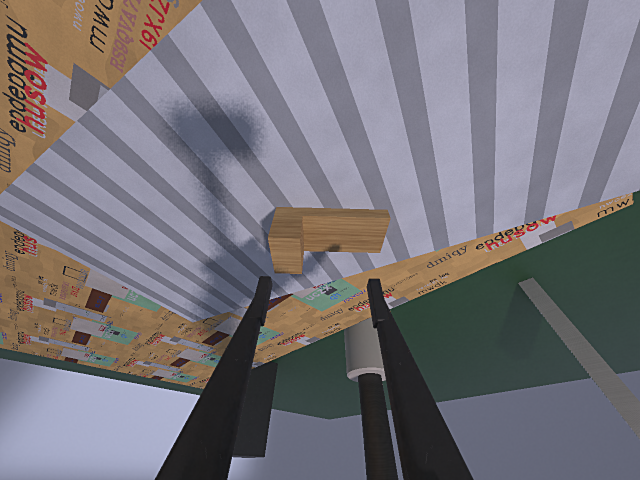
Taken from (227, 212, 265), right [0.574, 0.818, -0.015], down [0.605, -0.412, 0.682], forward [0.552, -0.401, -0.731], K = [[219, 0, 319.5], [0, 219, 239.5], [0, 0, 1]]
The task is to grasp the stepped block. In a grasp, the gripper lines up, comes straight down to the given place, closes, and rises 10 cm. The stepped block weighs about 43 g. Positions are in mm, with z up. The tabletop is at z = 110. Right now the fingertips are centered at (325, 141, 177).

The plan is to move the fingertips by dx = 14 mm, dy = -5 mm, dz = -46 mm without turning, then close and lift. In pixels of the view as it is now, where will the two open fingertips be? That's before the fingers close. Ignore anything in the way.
(287, 246) and (361, 248)

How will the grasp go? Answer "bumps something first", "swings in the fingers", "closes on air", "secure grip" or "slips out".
bumps something first
